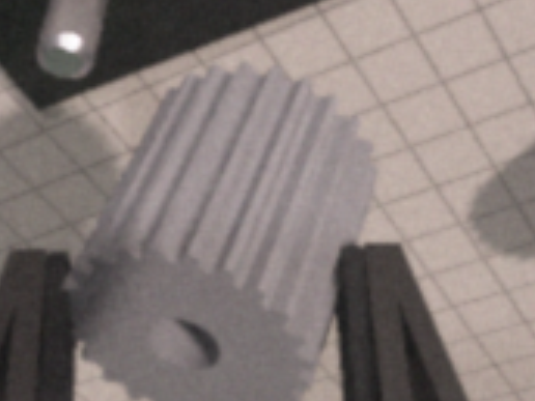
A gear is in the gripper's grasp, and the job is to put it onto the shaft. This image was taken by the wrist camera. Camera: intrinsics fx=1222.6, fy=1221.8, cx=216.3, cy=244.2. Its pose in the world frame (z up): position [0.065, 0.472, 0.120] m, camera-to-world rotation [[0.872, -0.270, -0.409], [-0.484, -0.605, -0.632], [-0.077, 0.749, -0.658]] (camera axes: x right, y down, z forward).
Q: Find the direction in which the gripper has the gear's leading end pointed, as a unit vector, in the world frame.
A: [0.19, -0.14, -0.97]

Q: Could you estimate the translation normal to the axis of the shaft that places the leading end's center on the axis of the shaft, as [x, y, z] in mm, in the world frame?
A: [-16.3, 11.1, 0.0]

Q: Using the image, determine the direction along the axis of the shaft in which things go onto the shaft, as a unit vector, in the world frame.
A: [0.00, 0.00, -1.00]

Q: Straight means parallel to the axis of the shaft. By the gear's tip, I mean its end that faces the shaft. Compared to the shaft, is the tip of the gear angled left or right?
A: Right.

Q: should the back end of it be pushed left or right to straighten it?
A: right

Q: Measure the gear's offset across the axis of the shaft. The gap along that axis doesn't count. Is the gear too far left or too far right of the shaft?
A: right

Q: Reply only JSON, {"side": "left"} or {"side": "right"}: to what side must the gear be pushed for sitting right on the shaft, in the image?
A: {"side": "left"}

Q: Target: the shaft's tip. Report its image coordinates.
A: [63, 62]

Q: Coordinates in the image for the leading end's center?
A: [263, 155]

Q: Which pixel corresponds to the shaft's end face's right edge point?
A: [83, 65]

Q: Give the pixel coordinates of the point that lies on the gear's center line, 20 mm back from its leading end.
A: [194, 317]

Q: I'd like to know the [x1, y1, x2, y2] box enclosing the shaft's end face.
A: [44, 46, 83, 77]

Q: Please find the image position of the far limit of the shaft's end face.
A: [62, 76]

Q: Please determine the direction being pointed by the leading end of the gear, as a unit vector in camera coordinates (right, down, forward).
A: [0.30, -0.70, 0.65]

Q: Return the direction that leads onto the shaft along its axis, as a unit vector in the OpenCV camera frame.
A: [0.08, -0.75, 0.66]

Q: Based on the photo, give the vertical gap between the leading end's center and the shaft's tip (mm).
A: 9.5 mm

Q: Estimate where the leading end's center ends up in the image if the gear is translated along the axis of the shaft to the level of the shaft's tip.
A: [269, 86]

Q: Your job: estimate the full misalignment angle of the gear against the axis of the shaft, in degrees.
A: 13°
